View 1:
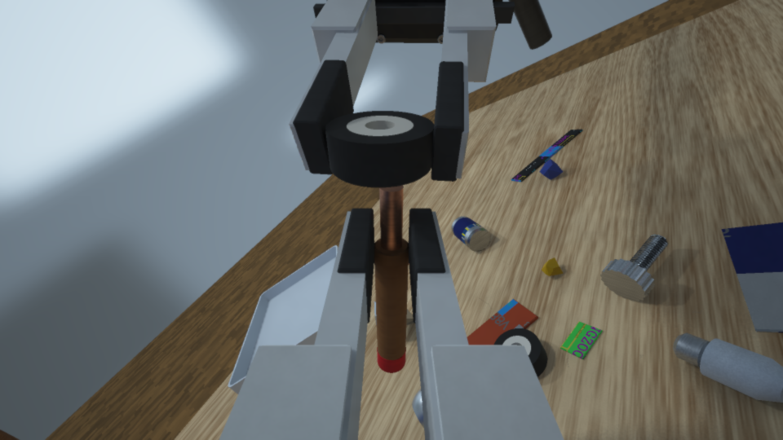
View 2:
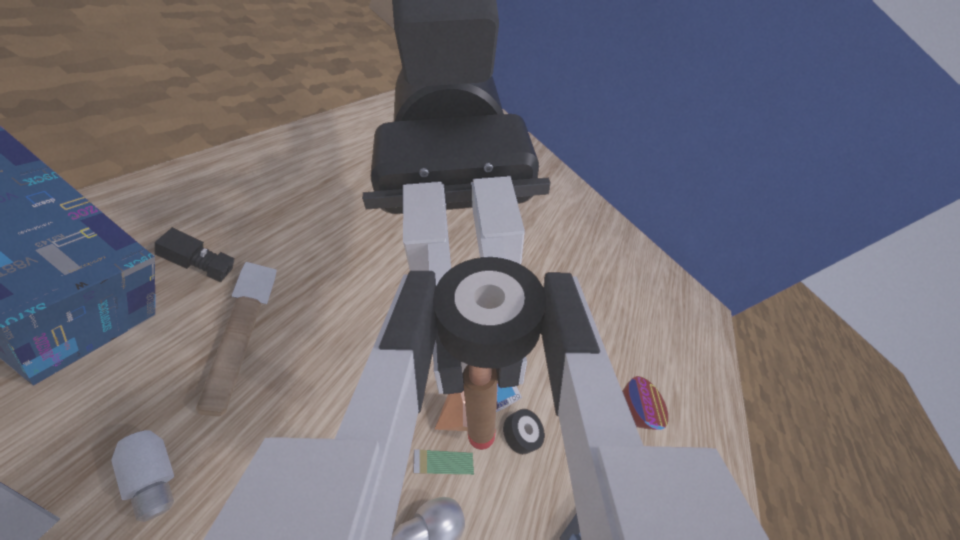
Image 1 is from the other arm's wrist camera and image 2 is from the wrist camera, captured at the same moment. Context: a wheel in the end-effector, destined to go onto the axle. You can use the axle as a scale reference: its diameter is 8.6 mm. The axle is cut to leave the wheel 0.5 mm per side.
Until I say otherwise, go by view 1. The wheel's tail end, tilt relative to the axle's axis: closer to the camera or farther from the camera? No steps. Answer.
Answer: Closer
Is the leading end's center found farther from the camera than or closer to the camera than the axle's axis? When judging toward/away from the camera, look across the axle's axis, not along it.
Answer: Closer
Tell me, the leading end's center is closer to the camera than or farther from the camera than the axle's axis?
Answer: Closer
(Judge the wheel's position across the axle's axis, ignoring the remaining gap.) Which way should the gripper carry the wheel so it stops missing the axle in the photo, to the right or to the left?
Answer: It should carry it to the right.
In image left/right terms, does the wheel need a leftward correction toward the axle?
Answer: No
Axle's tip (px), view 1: [391, 186]
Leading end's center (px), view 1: [381, 165]
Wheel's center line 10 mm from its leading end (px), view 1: [380, 136]
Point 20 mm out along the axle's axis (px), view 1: [391, 130]
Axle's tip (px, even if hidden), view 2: [479, 342]
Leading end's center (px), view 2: [489, 323]
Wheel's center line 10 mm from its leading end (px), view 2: [489, 304]
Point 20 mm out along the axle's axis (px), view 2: [478, 308]
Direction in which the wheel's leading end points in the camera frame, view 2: [0.01, 0.68, 0.73]
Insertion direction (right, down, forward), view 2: [0.01, 0.65, 0.76]
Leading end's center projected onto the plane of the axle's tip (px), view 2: [488, 336]
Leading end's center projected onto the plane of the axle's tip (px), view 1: [381, 188]
